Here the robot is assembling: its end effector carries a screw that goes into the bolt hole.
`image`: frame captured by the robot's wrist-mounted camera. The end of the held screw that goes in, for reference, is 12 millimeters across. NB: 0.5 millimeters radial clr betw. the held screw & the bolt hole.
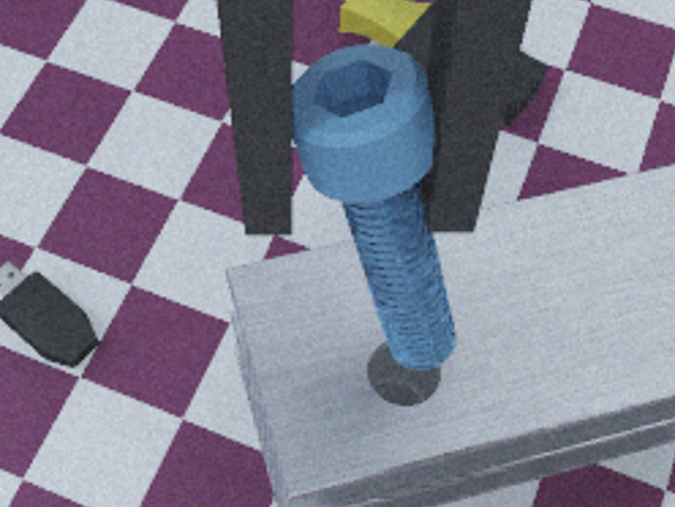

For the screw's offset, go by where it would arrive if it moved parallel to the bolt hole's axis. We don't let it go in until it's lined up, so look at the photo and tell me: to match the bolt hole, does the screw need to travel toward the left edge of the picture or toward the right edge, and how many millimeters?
Toward the left edge, 2 mm
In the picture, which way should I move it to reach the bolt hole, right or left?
left
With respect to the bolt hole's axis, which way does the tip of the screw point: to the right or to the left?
Right
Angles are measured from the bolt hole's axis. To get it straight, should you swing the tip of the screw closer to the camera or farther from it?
farther
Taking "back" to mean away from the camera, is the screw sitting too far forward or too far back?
too far back
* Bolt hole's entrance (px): [404, 371]
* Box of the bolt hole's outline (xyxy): [367, 338, 441, 405]
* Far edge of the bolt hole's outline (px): [413, 339]
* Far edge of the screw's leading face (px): [431, 315]
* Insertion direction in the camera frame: [-0.01, 0.44, 0.90]
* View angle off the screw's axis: 35.0°
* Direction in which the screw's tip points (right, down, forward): [0.25, 0.57, 0.78]
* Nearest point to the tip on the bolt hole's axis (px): [406, 362]
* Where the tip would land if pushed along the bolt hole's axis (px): [420, 352]
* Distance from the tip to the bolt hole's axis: 5 mm
